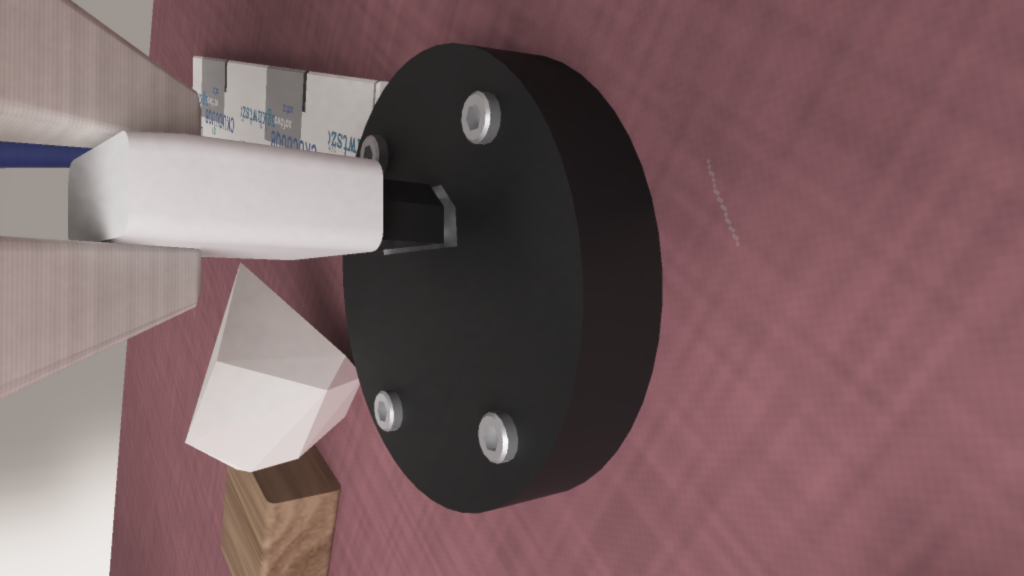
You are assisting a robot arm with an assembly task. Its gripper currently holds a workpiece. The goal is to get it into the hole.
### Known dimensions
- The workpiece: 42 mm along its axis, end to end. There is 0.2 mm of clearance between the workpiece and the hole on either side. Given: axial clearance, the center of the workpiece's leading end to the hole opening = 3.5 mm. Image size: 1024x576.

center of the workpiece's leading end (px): (399, 219)
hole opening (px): (416, 221)
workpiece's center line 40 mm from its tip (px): (115, 196)
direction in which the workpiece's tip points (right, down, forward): [0.75, 0.01, 0.66]
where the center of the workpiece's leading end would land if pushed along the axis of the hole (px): (419, 219)

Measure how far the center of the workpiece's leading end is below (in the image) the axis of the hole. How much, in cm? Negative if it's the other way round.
-0.03

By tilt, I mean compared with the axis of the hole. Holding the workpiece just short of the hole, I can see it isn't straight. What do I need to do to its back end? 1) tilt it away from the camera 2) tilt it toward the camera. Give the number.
1

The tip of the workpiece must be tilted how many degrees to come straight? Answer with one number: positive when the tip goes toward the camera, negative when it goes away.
+6°

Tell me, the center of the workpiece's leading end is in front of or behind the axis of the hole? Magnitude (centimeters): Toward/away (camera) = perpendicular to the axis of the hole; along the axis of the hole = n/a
in front, 0.11 cm

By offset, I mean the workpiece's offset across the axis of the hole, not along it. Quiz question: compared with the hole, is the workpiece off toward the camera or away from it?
Toward it

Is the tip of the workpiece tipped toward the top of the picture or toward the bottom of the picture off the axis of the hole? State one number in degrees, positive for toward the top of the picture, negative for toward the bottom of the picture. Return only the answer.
-4

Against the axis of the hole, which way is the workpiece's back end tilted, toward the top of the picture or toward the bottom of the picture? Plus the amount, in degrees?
up, 4°
